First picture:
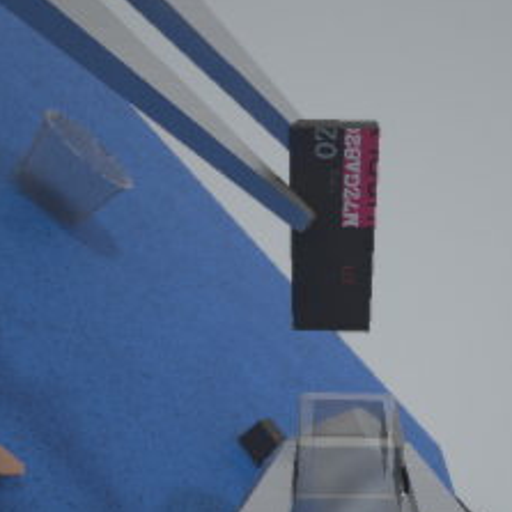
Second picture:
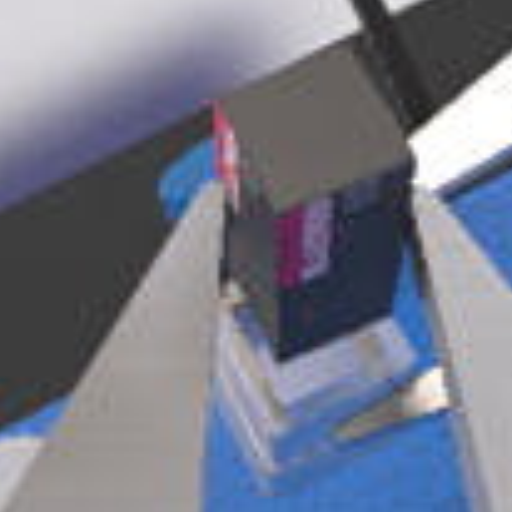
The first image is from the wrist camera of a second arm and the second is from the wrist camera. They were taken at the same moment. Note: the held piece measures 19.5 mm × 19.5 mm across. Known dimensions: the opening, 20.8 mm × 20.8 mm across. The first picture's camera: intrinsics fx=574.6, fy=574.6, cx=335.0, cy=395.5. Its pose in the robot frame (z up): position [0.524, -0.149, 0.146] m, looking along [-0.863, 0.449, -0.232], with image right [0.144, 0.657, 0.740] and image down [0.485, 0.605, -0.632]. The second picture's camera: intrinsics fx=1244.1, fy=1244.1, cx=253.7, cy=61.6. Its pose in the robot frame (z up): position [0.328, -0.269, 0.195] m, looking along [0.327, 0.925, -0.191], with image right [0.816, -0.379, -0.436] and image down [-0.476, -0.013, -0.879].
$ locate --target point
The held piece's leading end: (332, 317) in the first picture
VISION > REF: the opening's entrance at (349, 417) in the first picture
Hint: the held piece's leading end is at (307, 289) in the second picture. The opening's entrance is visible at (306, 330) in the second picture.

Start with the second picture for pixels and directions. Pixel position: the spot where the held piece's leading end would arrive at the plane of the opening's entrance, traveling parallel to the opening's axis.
(304, 362)
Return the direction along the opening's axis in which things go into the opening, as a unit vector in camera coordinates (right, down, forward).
[0.02, 0.59, 0.81]
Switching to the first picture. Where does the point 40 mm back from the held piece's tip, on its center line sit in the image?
(335, 156)
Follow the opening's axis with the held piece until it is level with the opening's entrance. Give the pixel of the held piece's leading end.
(331, 411)
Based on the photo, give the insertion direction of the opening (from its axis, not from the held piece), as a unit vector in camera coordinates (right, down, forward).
[-0.02, 0.87, 0.49]
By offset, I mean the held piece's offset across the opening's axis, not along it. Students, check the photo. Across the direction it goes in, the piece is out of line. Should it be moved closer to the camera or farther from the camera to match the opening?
Closer
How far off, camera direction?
3.1 mm too far from the camera.
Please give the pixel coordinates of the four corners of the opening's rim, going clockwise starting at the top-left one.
(313, 399), (382, 400), (388, 438), (311, 437)
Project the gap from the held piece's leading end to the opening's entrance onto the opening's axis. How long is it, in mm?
29.2 mm
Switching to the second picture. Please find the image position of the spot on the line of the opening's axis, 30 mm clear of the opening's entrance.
(309, 252)
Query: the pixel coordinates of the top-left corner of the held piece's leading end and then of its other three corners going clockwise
(228, 263), (333, 218), (388, 316), (278, 365)
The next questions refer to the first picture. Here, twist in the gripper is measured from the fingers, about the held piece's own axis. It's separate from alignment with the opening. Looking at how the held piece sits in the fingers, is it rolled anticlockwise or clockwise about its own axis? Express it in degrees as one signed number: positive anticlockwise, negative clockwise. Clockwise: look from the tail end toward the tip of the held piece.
25
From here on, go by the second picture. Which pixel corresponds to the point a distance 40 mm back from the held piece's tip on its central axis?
(312, 154)
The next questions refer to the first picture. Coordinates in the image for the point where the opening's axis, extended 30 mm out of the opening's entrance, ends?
(352, 319)
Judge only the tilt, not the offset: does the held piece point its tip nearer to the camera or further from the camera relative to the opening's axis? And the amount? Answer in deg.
0°
